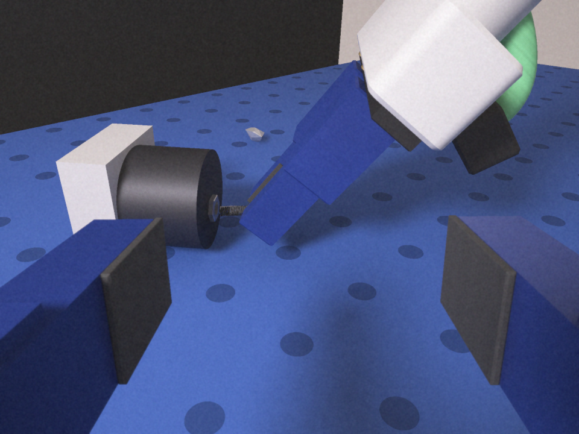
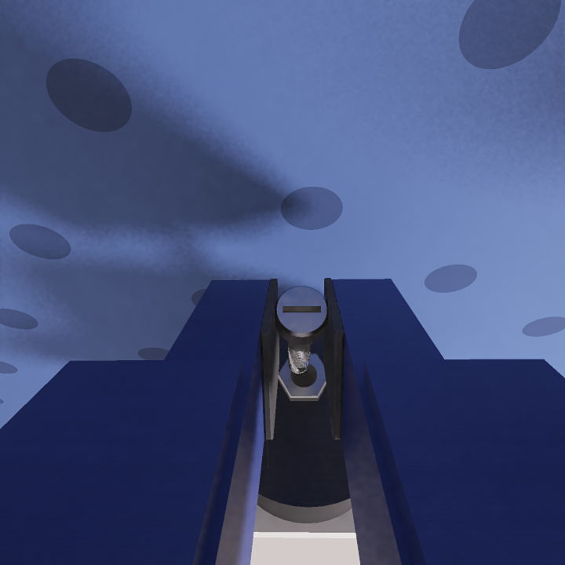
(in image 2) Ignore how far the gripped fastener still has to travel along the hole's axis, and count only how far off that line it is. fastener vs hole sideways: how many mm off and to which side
1.5 mm, left
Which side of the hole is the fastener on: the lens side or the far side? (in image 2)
the far side
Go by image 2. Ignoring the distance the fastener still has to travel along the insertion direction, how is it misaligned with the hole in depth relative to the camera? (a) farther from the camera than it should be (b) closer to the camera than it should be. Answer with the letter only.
a
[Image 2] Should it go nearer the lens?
Yes
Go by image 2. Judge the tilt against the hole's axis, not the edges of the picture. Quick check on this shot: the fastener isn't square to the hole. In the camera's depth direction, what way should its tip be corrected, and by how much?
Toward the camera, 7°
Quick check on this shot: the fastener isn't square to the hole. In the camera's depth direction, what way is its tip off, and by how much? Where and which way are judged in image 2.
Away from the camera, 7°
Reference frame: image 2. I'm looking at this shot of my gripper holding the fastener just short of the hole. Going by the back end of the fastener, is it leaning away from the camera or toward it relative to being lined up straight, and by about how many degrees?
Toward the camera, 7°
